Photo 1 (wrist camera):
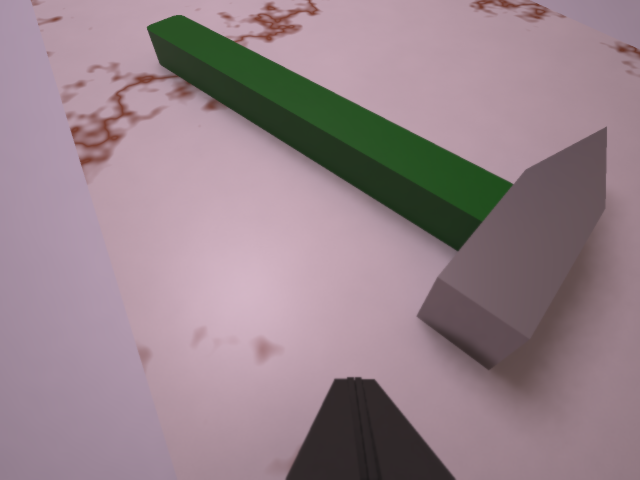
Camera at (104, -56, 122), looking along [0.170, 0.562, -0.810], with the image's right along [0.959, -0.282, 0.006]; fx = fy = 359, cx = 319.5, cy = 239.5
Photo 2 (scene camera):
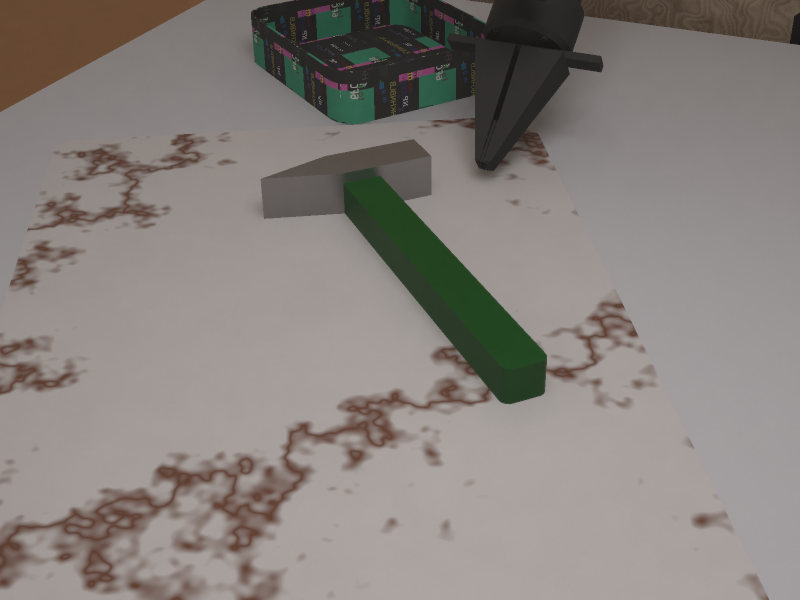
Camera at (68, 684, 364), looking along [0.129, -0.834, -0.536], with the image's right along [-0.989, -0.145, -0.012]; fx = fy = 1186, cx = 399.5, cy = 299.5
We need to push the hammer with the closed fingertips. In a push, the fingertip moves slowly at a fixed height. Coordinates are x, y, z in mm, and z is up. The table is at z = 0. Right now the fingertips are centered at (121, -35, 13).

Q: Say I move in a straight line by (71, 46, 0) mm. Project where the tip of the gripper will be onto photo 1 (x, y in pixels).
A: (485, 222)

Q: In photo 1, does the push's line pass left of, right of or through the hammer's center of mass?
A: Through it

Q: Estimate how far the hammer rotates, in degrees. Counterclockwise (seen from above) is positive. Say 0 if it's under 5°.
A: 0
